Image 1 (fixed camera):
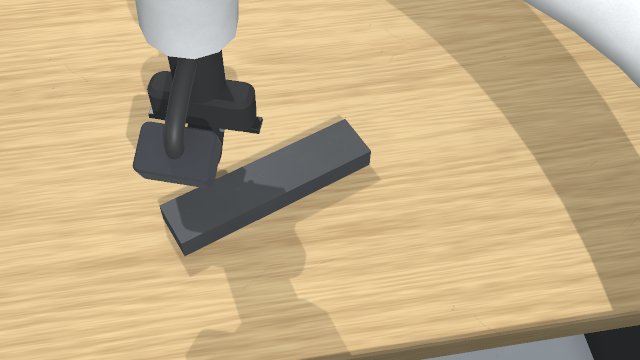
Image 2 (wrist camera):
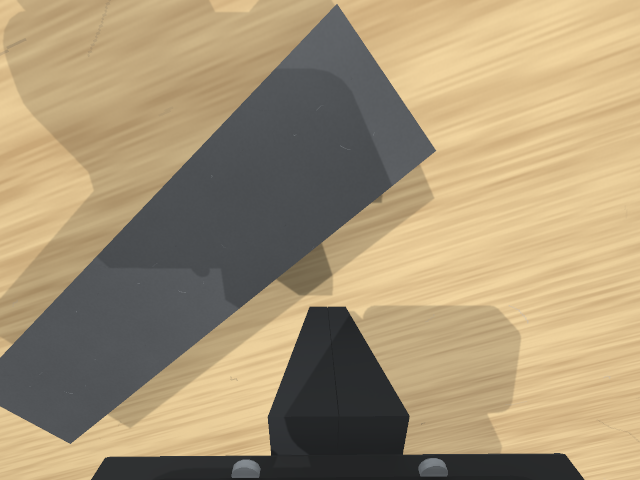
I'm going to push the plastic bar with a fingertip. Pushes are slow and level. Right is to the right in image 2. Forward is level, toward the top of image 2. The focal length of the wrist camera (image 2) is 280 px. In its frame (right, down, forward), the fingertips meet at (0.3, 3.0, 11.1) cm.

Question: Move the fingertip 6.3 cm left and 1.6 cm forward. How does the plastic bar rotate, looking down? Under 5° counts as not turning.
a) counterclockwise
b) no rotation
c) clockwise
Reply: b

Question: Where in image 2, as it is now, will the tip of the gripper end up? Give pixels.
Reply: (158, 280)

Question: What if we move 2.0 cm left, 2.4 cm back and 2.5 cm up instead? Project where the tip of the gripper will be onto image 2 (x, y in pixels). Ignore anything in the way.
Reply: (271, 418)
